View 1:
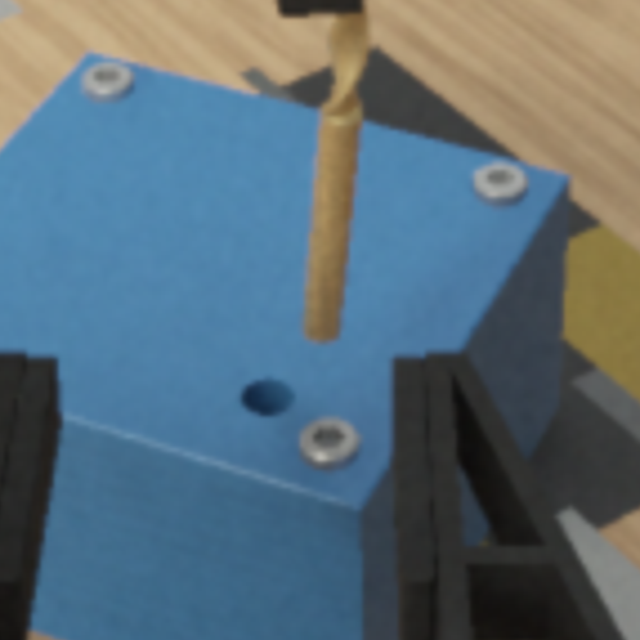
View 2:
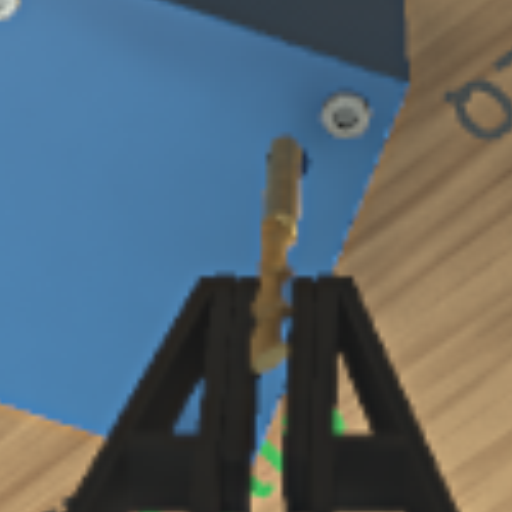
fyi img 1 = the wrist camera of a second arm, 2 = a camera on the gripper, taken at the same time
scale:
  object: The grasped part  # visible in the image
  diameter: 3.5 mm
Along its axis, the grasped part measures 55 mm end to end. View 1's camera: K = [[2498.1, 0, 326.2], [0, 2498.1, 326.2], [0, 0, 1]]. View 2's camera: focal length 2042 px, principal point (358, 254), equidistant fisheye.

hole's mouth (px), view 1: (267, 397)
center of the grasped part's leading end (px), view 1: (321, 332)
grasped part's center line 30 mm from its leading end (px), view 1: (346, 57)
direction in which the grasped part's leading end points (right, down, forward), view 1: [-0.07, 0.74, 0.67]
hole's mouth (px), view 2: (287, 163)
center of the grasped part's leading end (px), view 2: (284, 150)
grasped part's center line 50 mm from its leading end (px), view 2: (272, 334)
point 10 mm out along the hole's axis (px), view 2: (284, 200)
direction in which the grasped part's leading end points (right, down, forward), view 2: [-0.01, -0.36, 0.93]
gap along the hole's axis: 8 mm
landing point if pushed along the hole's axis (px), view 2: (287, 121)
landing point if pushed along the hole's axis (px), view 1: (323, 400)
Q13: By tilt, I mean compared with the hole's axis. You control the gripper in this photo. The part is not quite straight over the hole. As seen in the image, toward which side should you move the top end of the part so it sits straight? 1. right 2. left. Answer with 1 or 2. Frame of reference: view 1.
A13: 2
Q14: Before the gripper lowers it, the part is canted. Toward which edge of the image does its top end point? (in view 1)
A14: Right
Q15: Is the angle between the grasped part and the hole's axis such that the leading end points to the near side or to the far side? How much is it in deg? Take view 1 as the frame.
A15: far side, 1 degree
